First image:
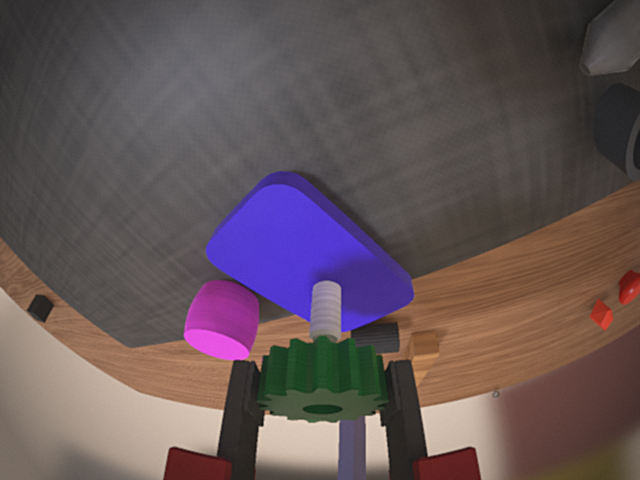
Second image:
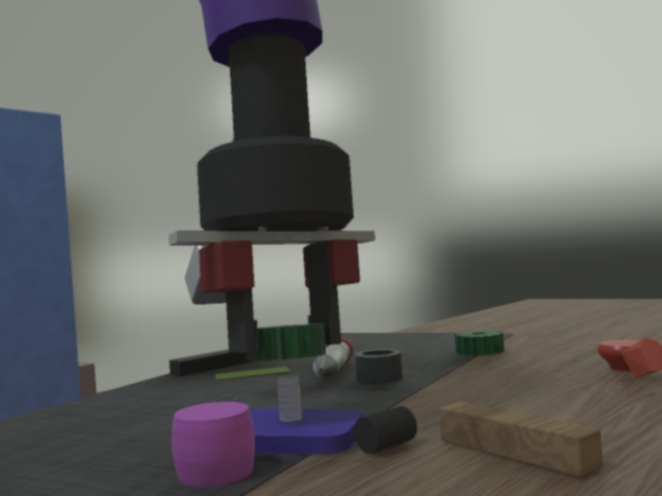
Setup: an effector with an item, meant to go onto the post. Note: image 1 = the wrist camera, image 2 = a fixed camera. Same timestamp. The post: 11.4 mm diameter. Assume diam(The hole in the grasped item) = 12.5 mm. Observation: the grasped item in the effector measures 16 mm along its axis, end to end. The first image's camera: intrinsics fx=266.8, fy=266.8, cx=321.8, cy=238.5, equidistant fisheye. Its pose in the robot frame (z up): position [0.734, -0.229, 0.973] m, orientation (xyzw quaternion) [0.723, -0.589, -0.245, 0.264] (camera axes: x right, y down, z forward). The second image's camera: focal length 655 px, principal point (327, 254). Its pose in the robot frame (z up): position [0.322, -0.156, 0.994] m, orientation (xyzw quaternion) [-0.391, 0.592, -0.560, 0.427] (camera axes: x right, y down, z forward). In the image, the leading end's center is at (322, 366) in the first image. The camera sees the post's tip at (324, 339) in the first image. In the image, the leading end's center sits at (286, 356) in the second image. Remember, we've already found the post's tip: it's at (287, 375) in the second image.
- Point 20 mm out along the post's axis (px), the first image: (322, 393)
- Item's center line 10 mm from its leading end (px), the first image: (322, 393)
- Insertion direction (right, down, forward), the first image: [0.04, -0.67, 0.74]
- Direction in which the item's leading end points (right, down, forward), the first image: [0.00, -0.61, 0.79]
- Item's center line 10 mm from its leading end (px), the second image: (285, 337)
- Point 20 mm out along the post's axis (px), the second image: (285, 337)
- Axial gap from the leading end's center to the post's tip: 0.0099 m
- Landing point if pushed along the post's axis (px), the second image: (288, 376)
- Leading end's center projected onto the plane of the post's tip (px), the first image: (323, 340)

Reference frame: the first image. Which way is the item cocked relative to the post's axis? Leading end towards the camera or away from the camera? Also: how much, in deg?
4° away

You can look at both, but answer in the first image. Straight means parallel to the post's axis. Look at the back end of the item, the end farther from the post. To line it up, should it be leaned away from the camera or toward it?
Away

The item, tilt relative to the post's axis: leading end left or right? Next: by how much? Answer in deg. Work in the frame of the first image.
2° left

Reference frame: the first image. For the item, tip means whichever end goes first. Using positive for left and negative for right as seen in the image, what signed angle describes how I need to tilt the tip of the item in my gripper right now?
-2°
